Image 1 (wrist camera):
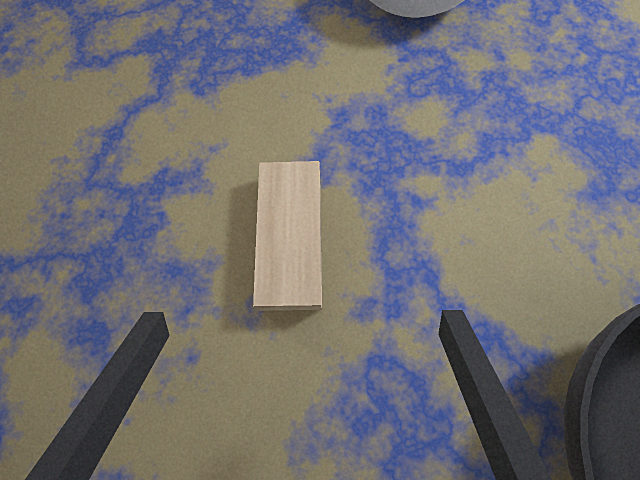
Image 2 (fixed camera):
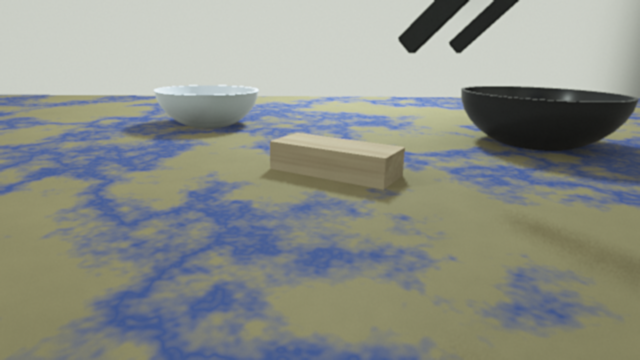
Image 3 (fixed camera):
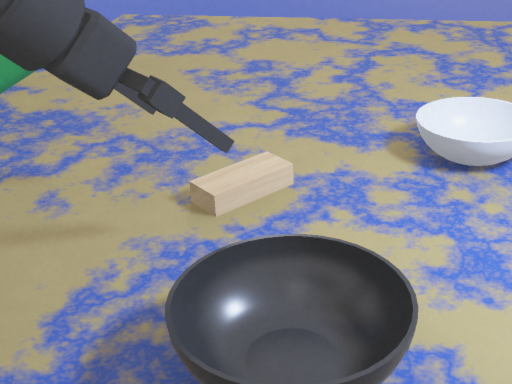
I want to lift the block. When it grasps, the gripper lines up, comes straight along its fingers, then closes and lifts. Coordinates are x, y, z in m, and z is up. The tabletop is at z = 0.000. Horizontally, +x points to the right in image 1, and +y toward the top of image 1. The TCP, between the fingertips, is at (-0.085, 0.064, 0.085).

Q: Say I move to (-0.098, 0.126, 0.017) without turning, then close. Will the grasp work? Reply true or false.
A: true

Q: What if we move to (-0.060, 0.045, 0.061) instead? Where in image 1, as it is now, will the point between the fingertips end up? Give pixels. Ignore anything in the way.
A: (368, 375)

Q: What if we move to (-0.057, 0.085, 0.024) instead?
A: (363, 291)
